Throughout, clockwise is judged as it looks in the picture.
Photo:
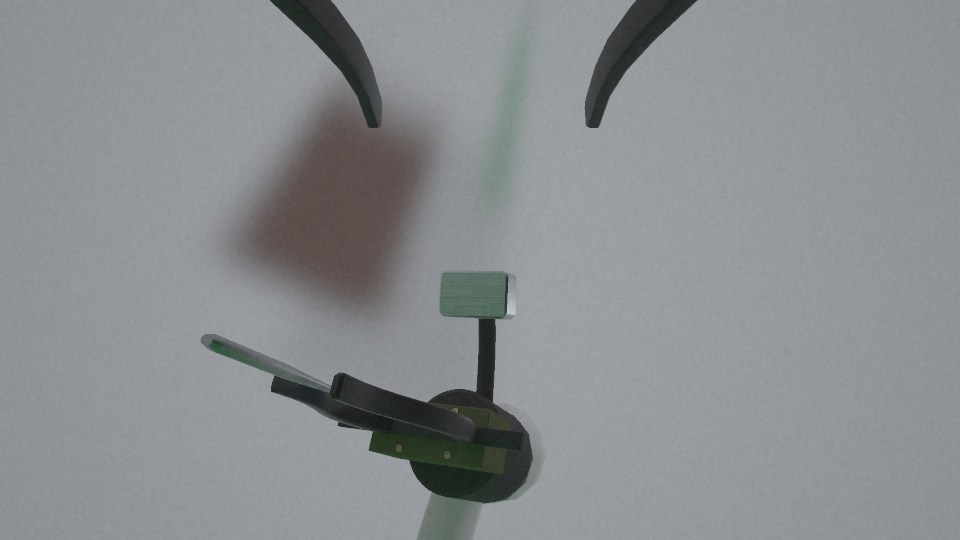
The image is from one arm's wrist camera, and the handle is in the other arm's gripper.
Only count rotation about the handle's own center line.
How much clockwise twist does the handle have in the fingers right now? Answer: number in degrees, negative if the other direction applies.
13.7
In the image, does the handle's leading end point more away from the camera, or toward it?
Toward
